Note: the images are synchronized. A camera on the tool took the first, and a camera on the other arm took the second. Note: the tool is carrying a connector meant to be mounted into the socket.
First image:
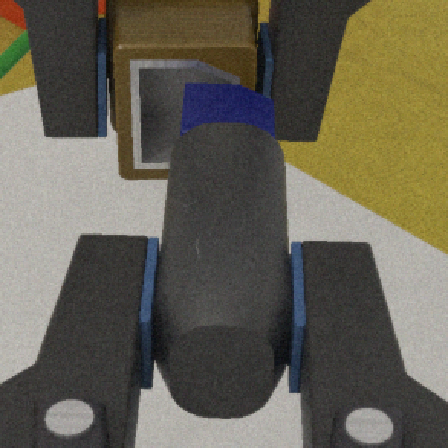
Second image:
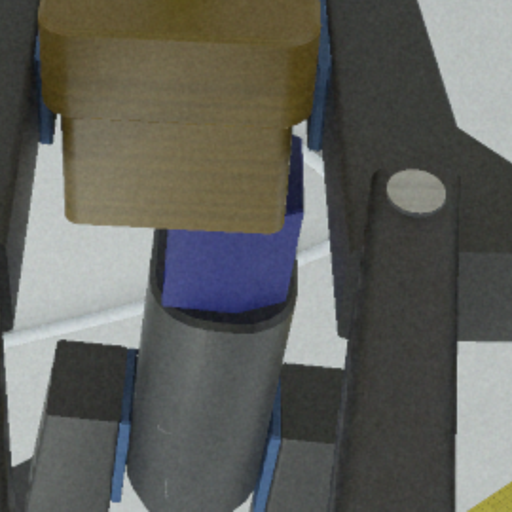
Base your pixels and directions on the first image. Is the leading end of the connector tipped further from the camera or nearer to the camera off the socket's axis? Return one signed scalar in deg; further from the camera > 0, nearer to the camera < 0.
1.8
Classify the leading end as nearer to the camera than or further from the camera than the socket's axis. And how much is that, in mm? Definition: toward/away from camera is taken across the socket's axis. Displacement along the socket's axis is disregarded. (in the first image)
1.3 mm further
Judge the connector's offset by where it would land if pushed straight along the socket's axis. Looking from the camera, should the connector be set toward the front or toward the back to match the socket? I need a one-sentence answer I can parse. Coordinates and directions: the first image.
It should be set toward the front.
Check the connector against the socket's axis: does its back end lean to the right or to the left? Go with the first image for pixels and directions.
left
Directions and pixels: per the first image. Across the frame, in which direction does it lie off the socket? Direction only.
right
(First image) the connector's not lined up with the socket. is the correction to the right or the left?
to the left
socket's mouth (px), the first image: (185, 116)
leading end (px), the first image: (228, 130)
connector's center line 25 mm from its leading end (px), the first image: (225, 233)
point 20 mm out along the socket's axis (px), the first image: (190, 196)
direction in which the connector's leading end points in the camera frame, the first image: [0.01, -0.63, 0.78]
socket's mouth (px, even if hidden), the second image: (180, 146)
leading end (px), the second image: (241, 165)
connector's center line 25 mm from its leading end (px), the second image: (212, 332)
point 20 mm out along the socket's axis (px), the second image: (176, 284)
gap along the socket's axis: 2.8 mm
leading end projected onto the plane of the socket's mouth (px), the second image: (242, 144)
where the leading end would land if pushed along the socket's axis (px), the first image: (227, 120)
